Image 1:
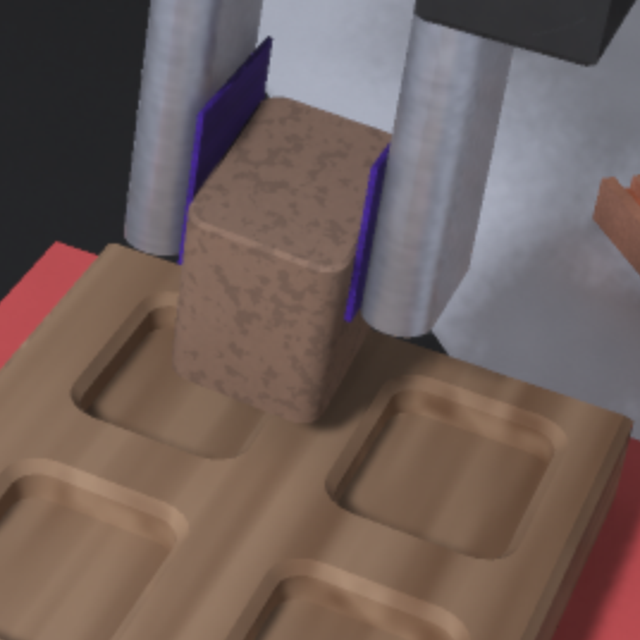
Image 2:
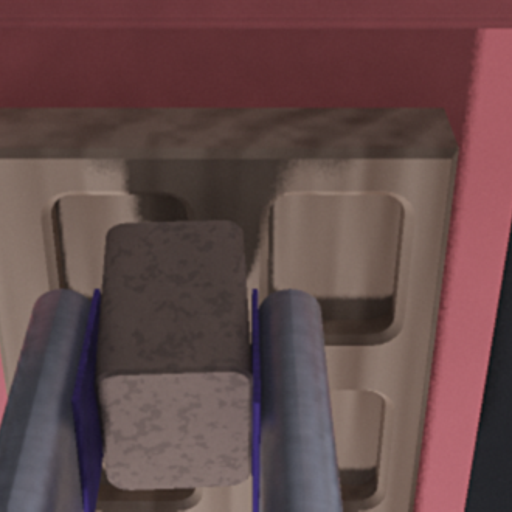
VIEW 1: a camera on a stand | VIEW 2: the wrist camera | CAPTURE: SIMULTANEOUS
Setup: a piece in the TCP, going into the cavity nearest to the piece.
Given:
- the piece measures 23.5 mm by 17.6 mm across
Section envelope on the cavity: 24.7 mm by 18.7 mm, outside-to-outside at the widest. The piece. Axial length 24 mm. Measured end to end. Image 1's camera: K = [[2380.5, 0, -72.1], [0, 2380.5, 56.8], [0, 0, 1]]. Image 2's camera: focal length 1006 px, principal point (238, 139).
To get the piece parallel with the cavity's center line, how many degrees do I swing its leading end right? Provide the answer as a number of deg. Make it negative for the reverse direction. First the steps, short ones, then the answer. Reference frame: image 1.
Leading end at (278, 333)
20 mm back along its center line: (298, 202)
If it were straight, that would be at (301, 183)
The difference has a component of 1.1 px left
At about 9.52 px/mm, that's 1.1 / 9.52 = 0.1 mm
Its tail end leans asin(0.1 / 20) = 0° that way
Final answer: 0
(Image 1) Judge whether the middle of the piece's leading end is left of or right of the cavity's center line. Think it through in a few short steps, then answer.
Leading end at (278, 333), cavity at (192, 371)
Gap along the axis ≈ 6.4 mm
Pushed straight in, it lands at (271, 380)
Its miss has a component of 79.0 px right
Scale that way ≈ 8.97 px/mm
Offset = 79.0 / 8.97 = 8.8 mm
Final answer: right
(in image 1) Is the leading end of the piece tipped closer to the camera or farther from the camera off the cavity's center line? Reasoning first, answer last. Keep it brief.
Leading end at (278, 333)
20 mm back along its center line: (298, 202)
If it were straight, that would be at (301, 183)
The difference has a component of 17.5 px closer to the camera
At about 5.01 px/mm, that's 17.5 / 5.01 = 3.5 mm
Its tail end leans asin(3.5 / 20) = 10° that way, so its leading end points farther from the camera
Final answer: farther
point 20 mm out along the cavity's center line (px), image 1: (212, 224)
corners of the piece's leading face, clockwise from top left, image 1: (248, 246), (384, 296), (310, 428), (168, 372)
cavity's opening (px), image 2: (122, 272)
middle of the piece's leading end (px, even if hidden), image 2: (177, 282)
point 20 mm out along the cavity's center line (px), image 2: (105, 371)
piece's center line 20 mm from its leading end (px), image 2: (176, 408)
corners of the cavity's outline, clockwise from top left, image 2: (47, 199), (186, 199), (190, 339), (63, 339)
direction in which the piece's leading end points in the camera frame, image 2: [-0.05, -0.64, 0.77]
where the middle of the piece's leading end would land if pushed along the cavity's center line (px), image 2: (179, 253)
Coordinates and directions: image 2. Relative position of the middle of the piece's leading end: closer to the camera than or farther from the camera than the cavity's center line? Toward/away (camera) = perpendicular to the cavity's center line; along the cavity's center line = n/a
closer
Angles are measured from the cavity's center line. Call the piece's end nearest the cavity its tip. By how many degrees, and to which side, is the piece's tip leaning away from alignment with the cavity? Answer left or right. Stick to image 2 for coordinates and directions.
4 degrees, left
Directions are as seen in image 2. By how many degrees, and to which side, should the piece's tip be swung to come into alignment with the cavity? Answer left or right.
4 degrees, right
